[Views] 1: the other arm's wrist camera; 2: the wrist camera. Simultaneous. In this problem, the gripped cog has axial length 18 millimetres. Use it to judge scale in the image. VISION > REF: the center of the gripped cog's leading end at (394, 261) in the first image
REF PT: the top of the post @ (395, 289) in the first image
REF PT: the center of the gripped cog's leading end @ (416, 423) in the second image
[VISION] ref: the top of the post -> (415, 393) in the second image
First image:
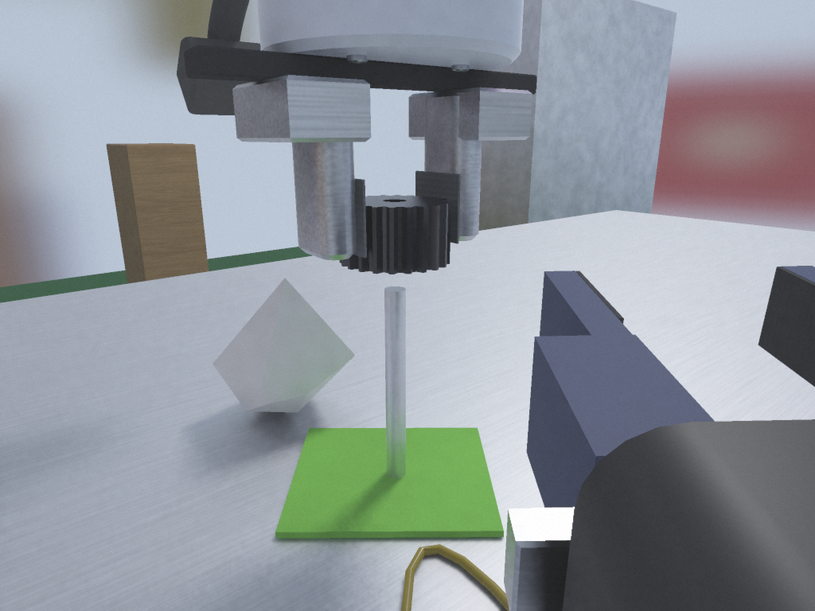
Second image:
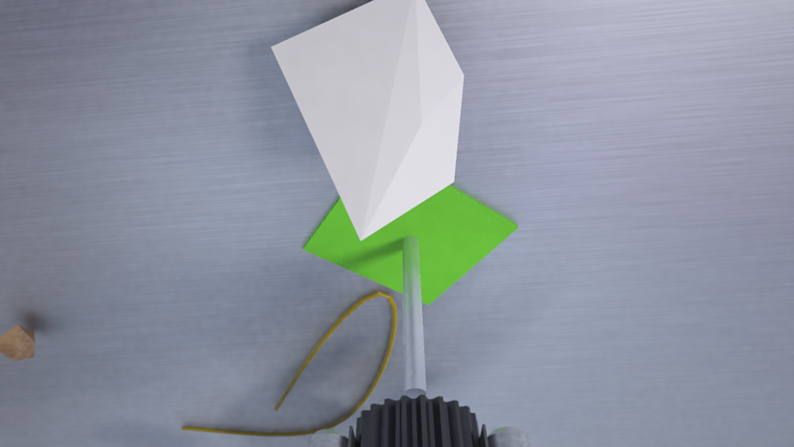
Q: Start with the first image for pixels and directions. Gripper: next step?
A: It's lined up and straight, so guide it straight on.
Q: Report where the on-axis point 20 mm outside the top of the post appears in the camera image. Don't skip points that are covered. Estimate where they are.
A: (394, 224)
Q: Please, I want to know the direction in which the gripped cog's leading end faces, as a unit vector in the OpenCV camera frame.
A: [0.00, 0.96, 0.29]
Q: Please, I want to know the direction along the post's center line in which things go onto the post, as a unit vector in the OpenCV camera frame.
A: [0.00, 0.96, 0.29]
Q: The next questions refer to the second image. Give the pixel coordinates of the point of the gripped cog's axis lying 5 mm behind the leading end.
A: (417, 442)
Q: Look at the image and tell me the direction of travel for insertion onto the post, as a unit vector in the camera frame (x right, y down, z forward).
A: [0.00, -0.65, 0.76]
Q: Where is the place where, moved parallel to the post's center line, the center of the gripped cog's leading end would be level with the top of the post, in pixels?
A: (415, 393)
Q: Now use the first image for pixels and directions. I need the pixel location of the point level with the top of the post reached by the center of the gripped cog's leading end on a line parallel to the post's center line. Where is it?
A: (395, 288)
